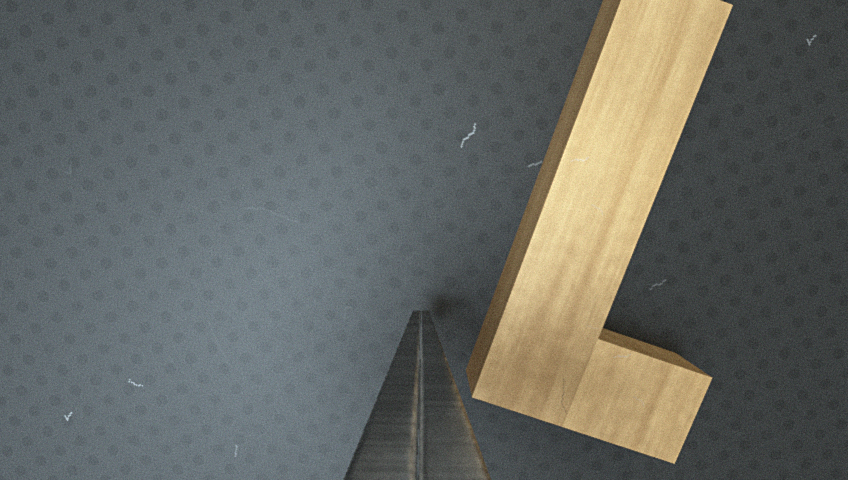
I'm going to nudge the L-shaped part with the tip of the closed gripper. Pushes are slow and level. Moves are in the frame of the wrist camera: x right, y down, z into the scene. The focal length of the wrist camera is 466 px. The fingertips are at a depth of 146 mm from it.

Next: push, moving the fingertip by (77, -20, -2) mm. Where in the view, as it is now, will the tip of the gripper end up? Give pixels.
(670, 260)

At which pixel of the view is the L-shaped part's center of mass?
(592, 250)

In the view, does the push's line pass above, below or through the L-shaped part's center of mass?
Below it

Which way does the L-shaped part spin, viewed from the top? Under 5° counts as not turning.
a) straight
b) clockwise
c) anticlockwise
c
